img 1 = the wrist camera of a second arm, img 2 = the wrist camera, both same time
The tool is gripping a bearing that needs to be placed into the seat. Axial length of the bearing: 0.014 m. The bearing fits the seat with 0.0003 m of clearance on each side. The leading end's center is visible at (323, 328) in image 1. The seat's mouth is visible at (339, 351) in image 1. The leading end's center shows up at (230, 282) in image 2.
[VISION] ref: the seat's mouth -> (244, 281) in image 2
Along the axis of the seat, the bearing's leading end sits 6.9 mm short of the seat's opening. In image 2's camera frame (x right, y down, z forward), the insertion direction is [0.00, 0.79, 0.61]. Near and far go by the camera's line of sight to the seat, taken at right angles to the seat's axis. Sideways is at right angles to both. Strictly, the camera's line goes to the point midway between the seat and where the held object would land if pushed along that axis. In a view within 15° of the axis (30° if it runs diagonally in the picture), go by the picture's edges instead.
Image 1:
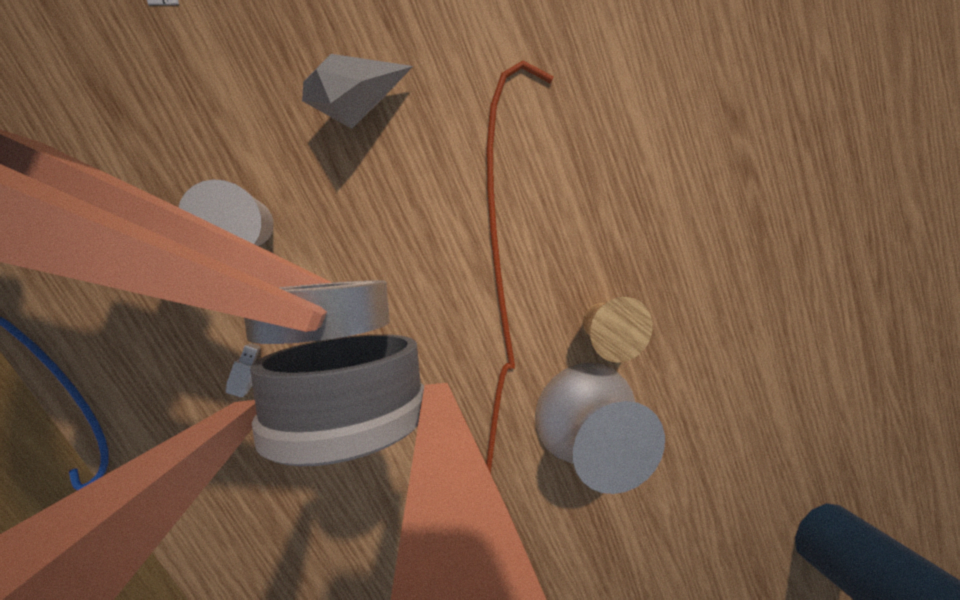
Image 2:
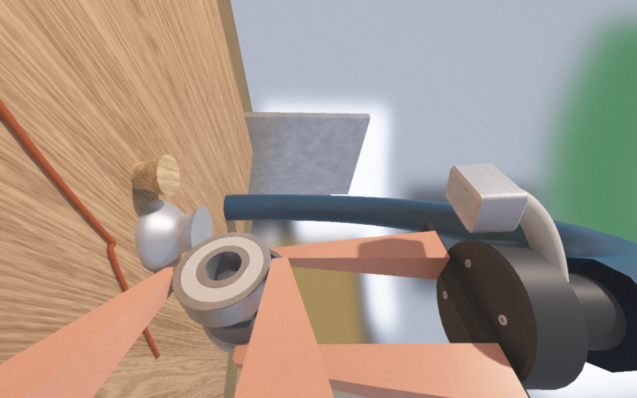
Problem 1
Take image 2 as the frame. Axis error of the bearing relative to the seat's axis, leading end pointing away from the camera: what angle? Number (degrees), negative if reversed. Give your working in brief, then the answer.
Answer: If it were straight, the bearing would be seen about 38° from end-on
It's seen about 38° from end-on
Its rear end leans 38 - 38 = 0°
Answer: 0
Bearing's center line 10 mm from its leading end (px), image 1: (319, 297)
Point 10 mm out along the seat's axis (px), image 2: (240, 269)
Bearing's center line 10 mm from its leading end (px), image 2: (225, 270)
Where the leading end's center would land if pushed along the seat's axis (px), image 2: (233, 291)
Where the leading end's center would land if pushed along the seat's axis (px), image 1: (326, 349)
